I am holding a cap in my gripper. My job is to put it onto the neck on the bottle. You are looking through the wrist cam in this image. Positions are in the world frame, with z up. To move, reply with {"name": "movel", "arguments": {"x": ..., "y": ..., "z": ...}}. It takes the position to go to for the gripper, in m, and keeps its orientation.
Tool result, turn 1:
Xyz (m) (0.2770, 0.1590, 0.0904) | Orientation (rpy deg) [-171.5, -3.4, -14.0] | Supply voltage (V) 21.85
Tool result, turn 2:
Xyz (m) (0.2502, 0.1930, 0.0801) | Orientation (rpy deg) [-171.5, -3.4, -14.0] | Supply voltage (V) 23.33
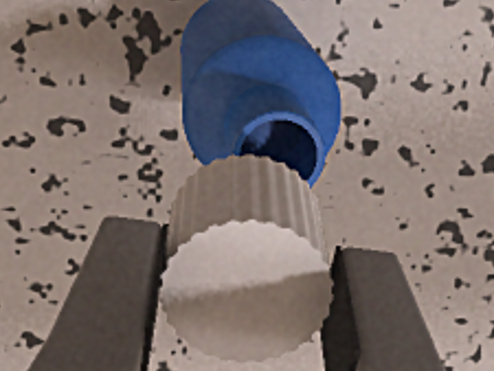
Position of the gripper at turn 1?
(0.2770, 0.1590, 0.0904)

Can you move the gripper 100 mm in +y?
{"name": "movel", "arguments": {"x": 0.2502, "y": 0.2930, "z": 0.0801}}
